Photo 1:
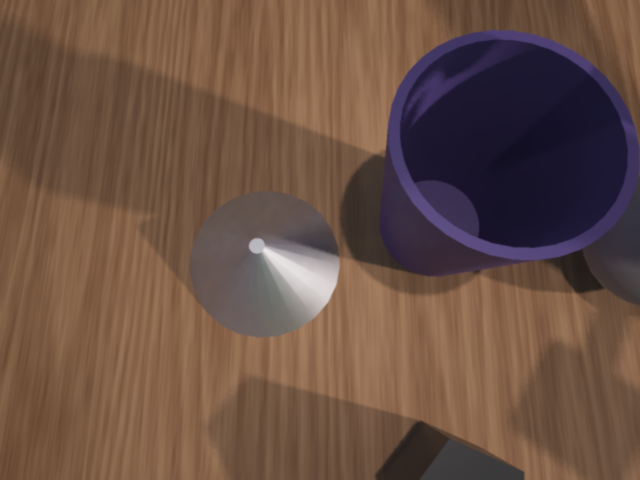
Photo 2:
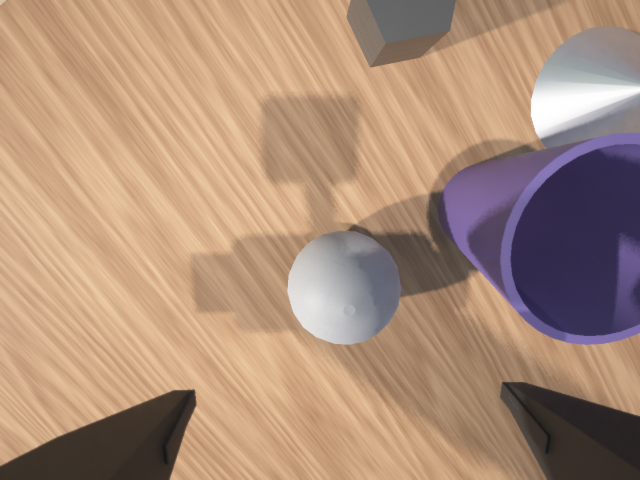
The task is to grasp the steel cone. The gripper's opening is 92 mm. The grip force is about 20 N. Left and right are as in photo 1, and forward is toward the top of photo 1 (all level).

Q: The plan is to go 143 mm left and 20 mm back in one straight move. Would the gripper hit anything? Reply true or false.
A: false
